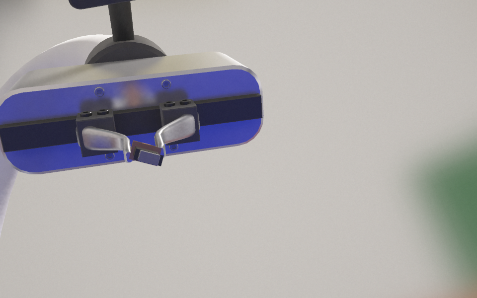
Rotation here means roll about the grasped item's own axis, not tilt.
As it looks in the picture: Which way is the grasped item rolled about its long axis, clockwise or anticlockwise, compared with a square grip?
Clockwise
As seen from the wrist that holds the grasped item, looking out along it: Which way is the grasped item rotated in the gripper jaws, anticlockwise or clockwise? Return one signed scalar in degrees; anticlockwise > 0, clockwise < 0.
22.8
